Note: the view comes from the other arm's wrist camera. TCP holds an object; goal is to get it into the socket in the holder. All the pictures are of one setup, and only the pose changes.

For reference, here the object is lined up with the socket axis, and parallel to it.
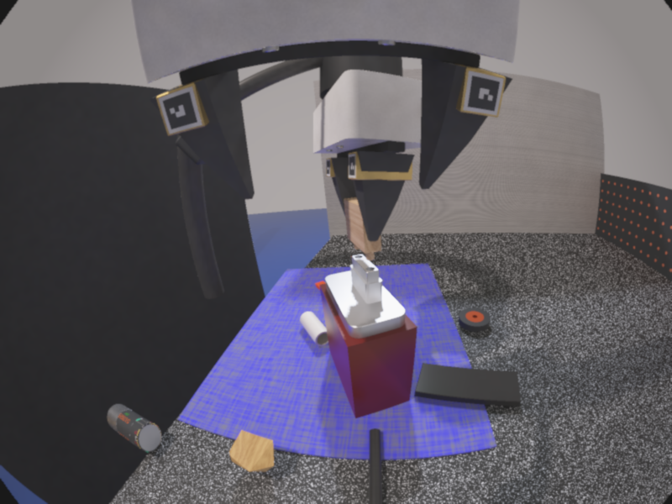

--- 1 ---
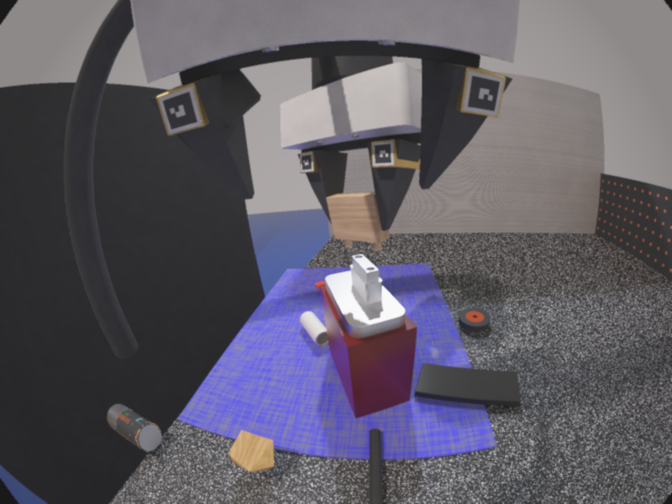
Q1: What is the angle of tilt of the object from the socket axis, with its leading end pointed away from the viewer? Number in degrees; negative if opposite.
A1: 2.2
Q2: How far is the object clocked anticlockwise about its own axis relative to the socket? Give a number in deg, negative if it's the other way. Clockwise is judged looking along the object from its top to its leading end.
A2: 33.9
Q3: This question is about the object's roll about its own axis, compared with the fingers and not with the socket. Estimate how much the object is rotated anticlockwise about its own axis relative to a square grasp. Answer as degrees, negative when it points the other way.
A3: 0.1
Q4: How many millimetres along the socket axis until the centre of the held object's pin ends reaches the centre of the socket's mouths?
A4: 14 mm
